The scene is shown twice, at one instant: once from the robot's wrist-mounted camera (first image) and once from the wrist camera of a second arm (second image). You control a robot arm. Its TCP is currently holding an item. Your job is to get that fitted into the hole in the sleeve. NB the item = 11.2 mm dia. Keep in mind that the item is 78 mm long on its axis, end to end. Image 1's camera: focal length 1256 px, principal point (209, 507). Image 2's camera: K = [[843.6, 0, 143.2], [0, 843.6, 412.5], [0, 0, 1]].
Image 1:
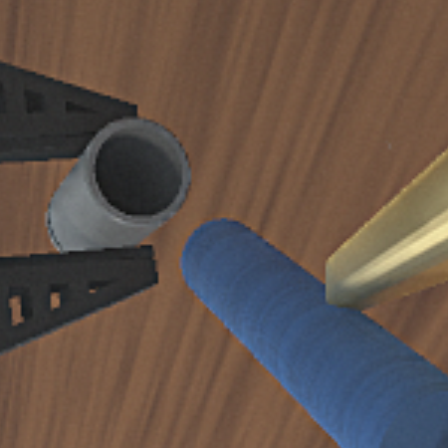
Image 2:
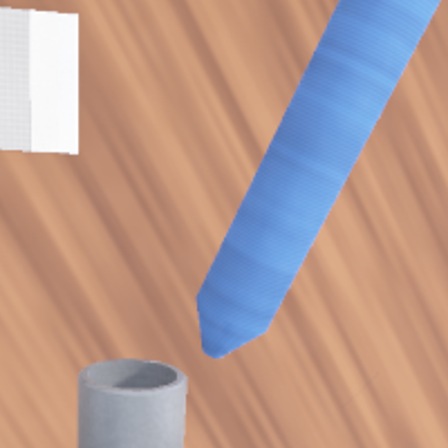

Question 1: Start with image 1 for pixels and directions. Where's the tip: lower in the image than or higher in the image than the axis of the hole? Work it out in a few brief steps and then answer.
Tip at (209, 249), hole at (139, 171)
Gap along the axis ≈ 0.7 mm
Pushed straight in, it lands at (207, 250)
Its miss has a component of 74.5 px toward the bottom of the picture
Scale that way ≈ 7.29 px/mm
Offset = 74.5 / 7.29 = 10.2 mm
Final answer: lower
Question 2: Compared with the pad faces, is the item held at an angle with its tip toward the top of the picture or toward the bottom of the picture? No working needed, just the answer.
up
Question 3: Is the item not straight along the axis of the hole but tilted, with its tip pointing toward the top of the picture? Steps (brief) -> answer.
Tip at (209, 249)
50 mm back along its center line: (329, 356)
If it were straight, that would be at (344, 163)
The difference has a component of 186.3 px toward the bottom of the picture
At about 9.86 px/mm, that's 186.3 / 9.86 = 18.9 mm
Its back end leans asin(18.9 / 50) = 22° that way, so its tip points toward the top of the picture
Final answer: yes
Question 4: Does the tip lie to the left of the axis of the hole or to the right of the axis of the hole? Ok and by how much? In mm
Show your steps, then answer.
Tip at (209, 249), hole at (139, 171)
Gap along the axis ≈ 0.7 mm
Pushed straight in, it lands at (207, 250)
Its miss has a component of 69.0 px right
Scale that way ≈ 7.04 px/mm
Offset = 69.0 / 7.04 = 9.8 mm
Final answer: 9.8 mm right
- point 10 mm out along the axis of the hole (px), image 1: (155, 153)
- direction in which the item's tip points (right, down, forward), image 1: [-0.25, -0.40, 0.88]
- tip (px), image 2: (211, 353)
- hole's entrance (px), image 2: (132, 374)
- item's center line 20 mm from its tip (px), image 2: (274, 228)
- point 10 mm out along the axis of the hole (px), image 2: (134, 302)
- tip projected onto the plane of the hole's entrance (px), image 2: (210, 358)
